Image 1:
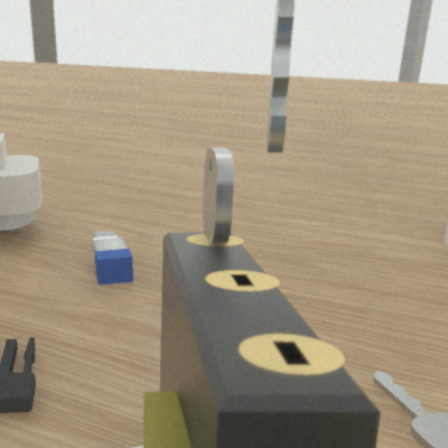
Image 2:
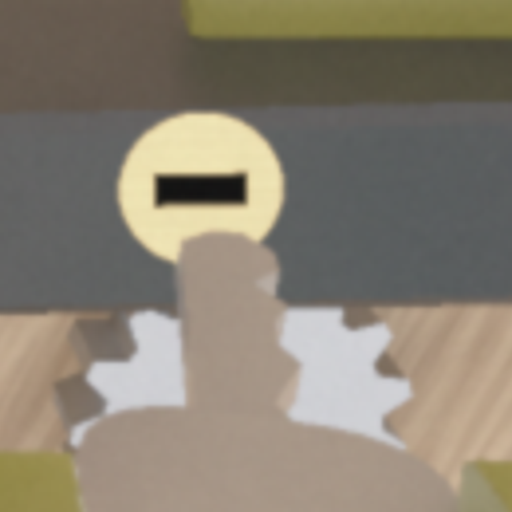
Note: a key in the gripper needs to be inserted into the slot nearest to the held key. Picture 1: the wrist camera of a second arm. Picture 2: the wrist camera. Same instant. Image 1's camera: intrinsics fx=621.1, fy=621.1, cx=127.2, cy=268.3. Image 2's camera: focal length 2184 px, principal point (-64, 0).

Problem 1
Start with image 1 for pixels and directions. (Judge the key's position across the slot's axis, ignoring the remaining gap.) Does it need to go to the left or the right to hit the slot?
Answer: left
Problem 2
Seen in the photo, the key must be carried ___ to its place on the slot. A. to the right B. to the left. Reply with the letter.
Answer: B
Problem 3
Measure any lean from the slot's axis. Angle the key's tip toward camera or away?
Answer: away
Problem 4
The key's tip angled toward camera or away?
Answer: toward
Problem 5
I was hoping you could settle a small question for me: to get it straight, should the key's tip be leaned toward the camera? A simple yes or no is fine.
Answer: No
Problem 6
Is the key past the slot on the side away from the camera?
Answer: Yes
